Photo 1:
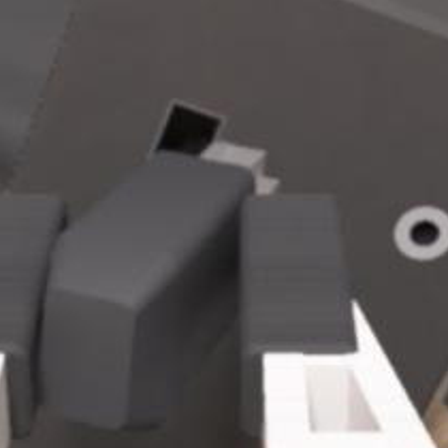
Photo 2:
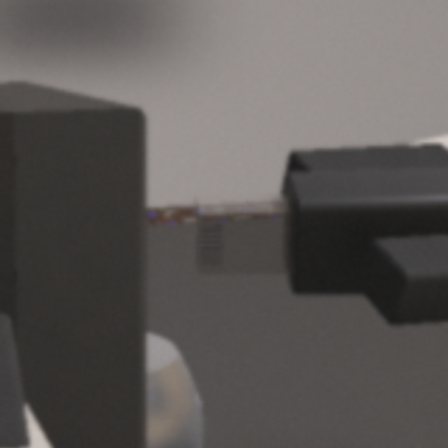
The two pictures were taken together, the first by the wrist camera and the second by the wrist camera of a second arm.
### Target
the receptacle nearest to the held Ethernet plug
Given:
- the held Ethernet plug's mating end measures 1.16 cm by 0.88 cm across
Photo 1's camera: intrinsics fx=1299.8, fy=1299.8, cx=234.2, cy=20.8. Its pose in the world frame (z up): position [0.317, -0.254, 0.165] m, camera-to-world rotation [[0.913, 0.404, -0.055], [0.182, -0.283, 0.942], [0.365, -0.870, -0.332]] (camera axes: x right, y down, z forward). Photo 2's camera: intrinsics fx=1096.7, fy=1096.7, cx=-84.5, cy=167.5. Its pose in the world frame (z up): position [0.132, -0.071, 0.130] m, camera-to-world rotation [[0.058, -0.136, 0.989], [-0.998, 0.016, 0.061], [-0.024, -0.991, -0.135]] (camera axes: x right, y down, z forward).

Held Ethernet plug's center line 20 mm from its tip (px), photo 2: (320, 233)
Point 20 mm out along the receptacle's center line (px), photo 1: (176, 220)
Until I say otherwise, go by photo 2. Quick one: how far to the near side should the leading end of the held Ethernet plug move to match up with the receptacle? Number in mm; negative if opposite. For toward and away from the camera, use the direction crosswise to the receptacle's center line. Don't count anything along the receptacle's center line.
4.4
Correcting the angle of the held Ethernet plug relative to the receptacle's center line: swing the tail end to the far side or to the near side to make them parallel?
Far side
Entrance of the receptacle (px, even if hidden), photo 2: (108, 279)
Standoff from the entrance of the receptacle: 17.3 mm
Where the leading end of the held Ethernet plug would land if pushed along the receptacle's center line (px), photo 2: (97, 240)
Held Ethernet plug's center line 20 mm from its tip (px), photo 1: (183, 248)
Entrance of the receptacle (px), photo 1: (182, 148)
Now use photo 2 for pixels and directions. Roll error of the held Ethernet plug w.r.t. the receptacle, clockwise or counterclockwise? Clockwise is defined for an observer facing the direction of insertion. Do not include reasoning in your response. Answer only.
Counterclockwise
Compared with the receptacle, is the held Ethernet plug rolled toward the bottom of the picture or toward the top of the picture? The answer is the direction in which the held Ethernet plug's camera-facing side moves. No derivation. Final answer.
Down
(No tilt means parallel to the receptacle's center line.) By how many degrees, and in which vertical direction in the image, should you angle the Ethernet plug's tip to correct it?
2° down
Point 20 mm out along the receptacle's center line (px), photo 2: (225, 272)
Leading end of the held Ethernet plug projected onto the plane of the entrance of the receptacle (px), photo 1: (236, 129)
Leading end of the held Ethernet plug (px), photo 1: (235, 190)
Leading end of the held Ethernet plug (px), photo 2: (196, 235)
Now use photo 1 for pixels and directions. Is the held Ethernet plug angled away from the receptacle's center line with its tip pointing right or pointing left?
Right
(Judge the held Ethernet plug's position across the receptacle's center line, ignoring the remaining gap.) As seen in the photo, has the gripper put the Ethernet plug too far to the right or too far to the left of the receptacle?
It has put it too far to the right.
